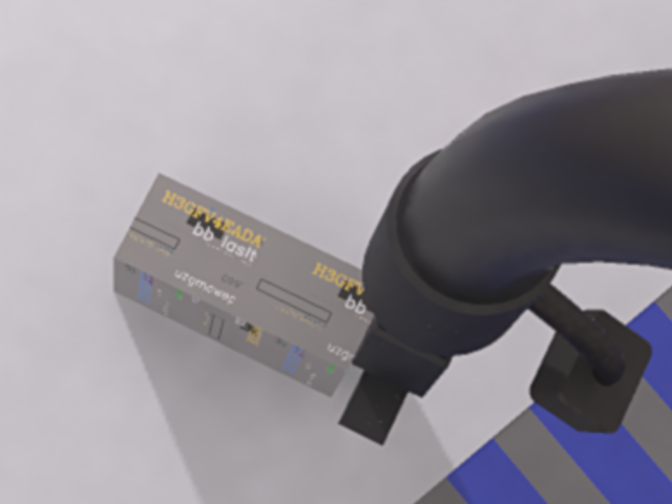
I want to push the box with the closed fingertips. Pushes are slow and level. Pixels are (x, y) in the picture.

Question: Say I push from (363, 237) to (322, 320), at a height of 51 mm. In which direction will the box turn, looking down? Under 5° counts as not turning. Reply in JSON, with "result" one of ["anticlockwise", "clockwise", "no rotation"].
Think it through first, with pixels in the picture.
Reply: In the picture, it goes mostly down.
The center of mass is at (246, 287). Projected to the push's height, it's at (250, 274).
The push's line passes right of the center of mass.
Pushing down, right of the center of mass, turns it clockwise.
Answer: {"result": "clockwise"}
